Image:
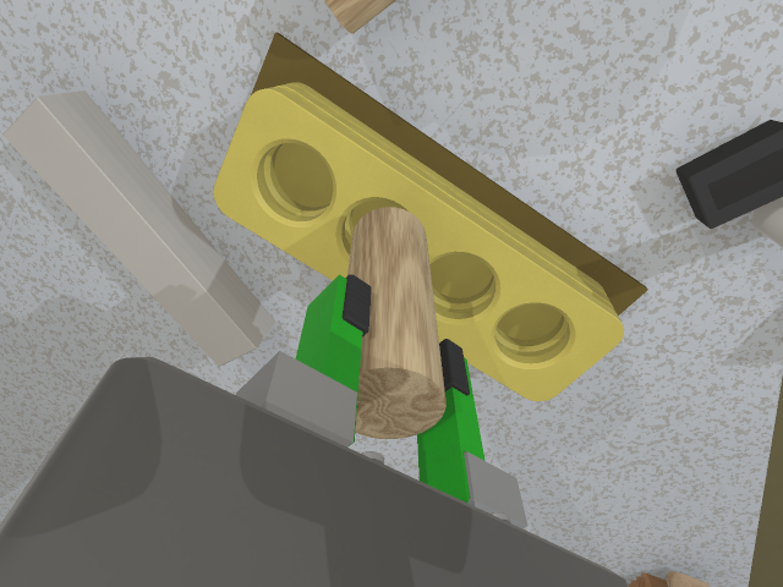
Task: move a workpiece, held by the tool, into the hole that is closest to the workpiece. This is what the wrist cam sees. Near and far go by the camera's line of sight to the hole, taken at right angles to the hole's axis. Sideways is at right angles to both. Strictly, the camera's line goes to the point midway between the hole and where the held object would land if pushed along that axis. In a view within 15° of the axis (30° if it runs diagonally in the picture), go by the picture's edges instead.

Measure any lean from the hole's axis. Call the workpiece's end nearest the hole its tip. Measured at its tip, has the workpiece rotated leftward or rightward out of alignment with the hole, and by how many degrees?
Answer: Leftward, 12°
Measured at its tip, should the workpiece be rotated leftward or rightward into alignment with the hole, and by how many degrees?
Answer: Rightward, 12°
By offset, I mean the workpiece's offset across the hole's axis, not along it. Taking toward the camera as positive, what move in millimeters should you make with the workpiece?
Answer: -6.9 mm
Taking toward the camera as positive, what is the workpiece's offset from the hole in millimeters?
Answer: 6.9 mm
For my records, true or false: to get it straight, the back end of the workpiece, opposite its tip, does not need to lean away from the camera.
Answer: True
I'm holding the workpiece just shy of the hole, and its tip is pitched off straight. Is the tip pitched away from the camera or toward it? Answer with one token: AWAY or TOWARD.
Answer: TOWARD
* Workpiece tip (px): (389, 240)
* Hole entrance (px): (378, 239)
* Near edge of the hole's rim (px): (392, 205)
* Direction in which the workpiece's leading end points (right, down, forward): [0.00, -0.63, 0.78]
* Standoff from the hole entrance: 11.1 mm
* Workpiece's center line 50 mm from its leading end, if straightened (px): (362, 304)
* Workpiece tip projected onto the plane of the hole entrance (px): (393, 230)
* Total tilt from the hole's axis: 13°
